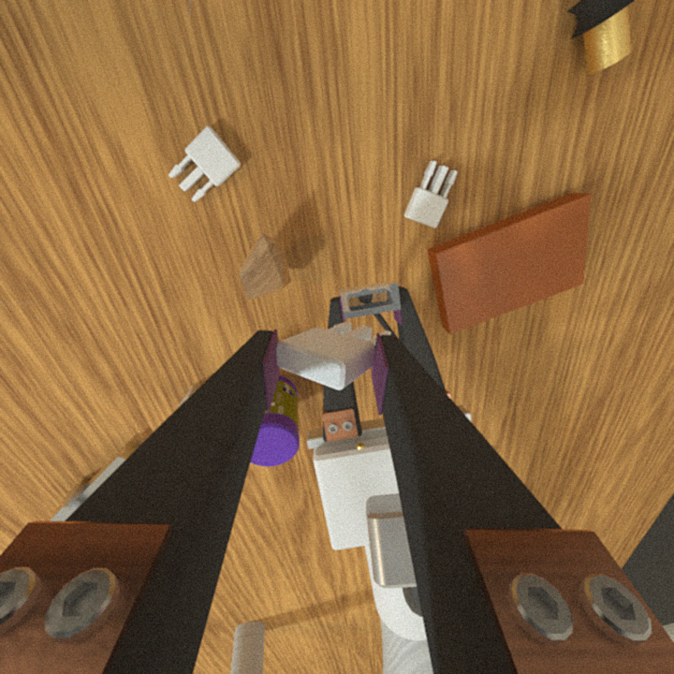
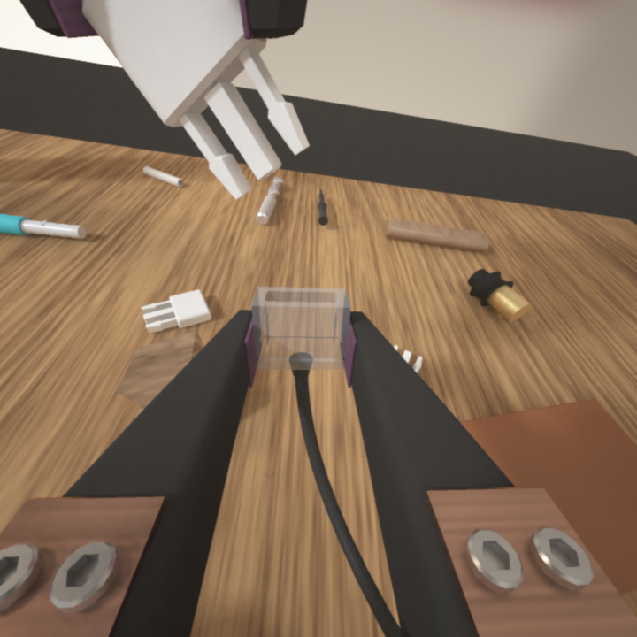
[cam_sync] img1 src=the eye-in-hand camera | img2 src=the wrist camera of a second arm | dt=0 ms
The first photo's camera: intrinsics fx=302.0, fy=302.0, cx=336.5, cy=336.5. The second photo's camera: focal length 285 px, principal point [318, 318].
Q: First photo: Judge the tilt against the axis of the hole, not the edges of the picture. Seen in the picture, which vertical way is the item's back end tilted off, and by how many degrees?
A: Down, 4°
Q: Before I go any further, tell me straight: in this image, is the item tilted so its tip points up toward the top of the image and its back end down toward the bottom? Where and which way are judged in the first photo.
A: Yes
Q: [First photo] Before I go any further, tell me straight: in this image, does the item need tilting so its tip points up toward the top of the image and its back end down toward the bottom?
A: No
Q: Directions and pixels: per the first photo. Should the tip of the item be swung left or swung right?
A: It should be swung left.
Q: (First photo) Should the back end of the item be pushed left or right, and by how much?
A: Right, 34°
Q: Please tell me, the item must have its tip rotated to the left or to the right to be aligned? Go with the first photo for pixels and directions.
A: To the left.
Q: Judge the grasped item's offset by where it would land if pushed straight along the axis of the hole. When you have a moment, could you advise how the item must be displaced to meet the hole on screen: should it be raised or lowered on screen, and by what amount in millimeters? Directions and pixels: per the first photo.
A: Raised, 9 mm
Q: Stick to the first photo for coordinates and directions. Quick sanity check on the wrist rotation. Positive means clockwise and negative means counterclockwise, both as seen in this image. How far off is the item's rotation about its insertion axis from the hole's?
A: 15°
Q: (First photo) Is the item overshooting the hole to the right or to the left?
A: left
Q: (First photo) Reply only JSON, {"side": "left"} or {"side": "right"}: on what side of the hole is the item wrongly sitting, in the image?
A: {"side": "left"}
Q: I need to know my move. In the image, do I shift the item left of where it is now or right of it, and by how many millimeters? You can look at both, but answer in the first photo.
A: Right of it, 5 mm
